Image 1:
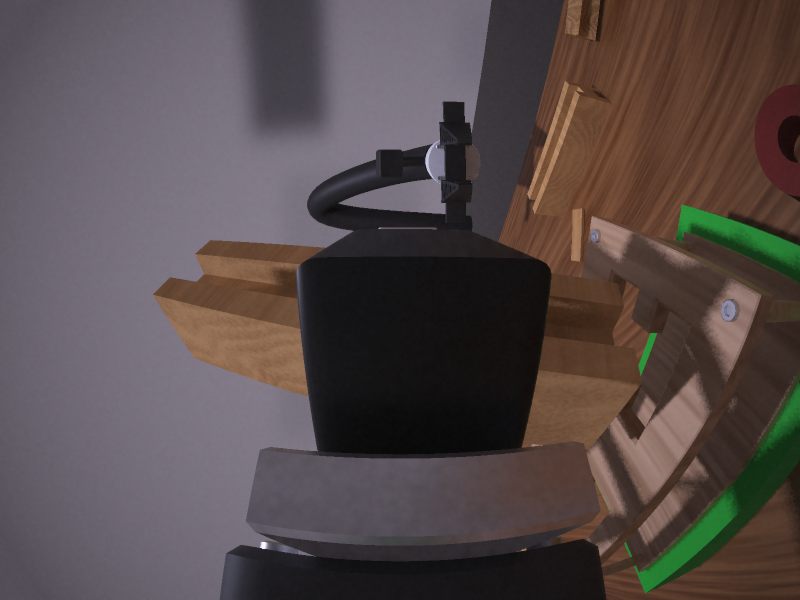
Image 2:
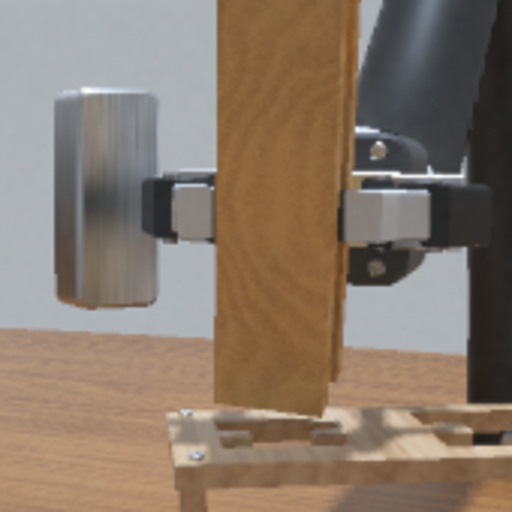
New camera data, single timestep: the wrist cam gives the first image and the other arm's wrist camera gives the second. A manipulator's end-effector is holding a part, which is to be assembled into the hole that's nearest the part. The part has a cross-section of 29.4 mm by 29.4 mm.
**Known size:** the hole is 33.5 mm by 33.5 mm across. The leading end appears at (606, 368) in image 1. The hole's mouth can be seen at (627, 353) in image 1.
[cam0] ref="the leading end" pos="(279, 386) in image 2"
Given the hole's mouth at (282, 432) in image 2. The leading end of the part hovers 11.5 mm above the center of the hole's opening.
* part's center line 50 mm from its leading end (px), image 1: (407, 339)
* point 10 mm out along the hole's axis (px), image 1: (599, 354)
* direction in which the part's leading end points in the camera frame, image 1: [0.95, 0.13, -0.27]
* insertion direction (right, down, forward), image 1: [1.00, 0.02, 0.01]
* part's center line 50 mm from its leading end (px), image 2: (285, 213)
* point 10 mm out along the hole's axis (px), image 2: (282, 395)
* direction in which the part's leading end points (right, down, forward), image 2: [0.00, 0.85, 0.52]
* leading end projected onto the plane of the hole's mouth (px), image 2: (279, 427)
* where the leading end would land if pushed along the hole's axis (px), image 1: (640, 366)
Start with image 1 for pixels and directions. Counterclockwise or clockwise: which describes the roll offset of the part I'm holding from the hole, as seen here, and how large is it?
Clockwise, 19°.
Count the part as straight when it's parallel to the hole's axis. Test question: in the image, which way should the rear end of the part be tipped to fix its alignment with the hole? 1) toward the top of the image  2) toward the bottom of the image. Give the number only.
2
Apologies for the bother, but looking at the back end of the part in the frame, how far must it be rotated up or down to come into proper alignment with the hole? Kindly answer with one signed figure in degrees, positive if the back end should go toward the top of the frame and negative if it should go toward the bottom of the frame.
-9°
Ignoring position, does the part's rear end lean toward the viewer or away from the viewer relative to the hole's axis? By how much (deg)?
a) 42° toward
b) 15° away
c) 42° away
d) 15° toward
b
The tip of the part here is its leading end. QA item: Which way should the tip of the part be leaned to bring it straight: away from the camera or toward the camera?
The tip should be leaned 15° away from the camera.
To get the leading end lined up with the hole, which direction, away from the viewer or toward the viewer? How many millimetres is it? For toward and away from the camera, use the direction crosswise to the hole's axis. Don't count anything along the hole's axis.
away, 5.4 mm
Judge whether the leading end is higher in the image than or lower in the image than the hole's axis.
lower
